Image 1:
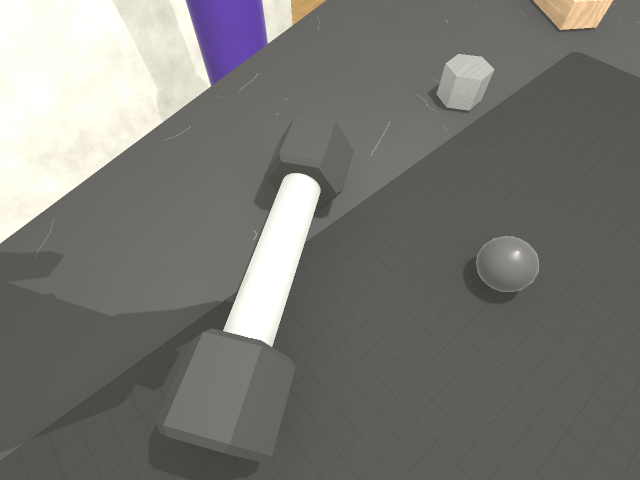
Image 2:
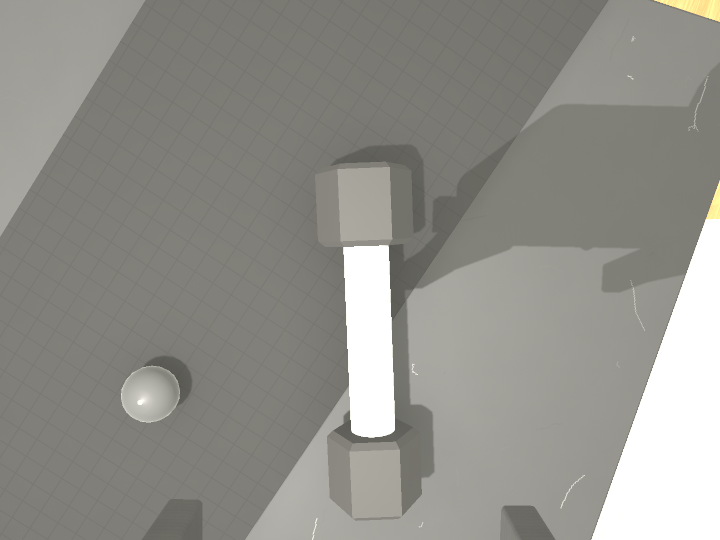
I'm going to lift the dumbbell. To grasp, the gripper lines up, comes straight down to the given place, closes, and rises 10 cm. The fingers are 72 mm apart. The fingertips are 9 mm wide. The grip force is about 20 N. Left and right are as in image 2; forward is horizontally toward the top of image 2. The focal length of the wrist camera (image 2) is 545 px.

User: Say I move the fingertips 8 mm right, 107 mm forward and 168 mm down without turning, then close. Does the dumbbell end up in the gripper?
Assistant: No

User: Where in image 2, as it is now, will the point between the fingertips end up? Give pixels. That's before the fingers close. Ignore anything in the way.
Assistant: (369, 162)

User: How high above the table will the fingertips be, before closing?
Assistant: 16 mm

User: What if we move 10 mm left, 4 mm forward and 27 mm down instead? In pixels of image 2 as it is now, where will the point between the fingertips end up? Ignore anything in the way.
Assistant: (317, 462)

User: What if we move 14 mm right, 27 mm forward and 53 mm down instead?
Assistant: (395, 361)

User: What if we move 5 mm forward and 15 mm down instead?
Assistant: (352, 476)

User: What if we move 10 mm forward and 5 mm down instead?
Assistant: (351, 474)

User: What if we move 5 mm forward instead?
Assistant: (351, 506)
